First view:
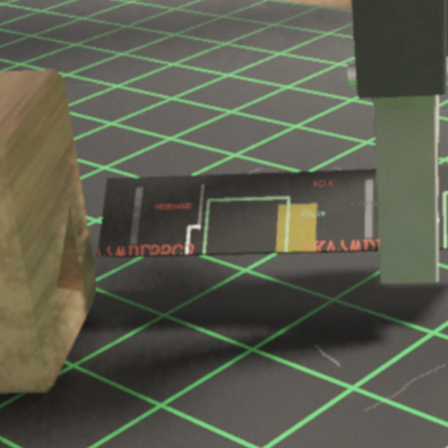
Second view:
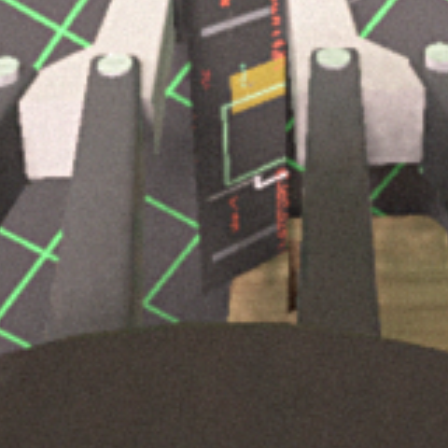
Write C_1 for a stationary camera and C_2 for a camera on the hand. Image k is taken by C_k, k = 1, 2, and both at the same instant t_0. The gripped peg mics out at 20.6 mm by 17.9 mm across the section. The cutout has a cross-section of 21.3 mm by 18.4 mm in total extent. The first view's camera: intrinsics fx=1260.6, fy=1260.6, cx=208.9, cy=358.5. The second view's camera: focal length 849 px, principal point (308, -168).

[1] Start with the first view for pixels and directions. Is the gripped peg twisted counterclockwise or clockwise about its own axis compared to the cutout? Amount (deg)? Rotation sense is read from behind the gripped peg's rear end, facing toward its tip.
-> 3° counterclockwise
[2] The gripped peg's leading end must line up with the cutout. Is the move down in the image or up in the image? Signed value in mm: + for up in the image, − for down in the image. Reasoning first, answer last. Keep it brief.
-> Tip at (108, 230), cutout at (70, 261)
Gap along the axis ≈ 4.3 mm
Pushed straight in, it lands at (89, 231)
Its miss has a component of 30.0 px up in the image
Scale that way ≈ 4.5 px/mm
Offset = 30.0 / 4.5 = 6.7 mm
=> -6.7
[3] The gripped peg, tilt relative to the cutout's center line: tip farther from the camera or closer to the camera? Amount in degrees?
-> 0°
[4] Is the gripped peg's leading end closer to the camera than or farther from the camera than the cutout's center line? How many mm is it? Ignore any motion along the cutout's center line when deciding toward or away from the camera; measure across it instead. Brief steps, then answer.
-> The first view: tip at (108, 230), cutout at (70, 261)
The second view: tip at (232, 254), cutout at (316, 272)
Let g be the gap along the axis, d the offset away from the first view's camera, and s the offset downward in the first view
s ≈ -6.7 mm
In the first view it looks 8.8 mm out along the axis: 0.96 g + 0.28 d = 8.8
In the second view it looks -18.0 mm across the axis (right is positive): -0.91 d + 0.41 s = -18.0
Solving: g = 4.3 mm, d = 16.8 mm
=> 16.8 mm farther
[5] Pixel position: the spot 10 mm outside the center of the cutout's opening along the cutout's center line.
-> (115, 260)
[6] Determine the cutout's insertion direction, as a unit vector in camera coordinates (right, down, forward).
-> [-0.98, 0.01, 0.17]
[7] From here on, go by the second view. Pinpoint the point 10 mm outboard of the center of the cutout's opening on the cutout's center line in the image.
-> (315, 235)
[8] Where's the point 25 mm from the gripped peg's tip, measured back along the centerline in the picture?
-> (228, 157)
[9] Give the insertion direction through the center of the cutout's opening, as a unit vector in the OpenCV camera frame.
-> [0.01, 0.95, 0.30]
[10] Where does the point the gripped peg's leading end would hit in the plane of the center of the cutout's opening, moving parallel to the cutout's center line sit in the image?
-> (233, 270)
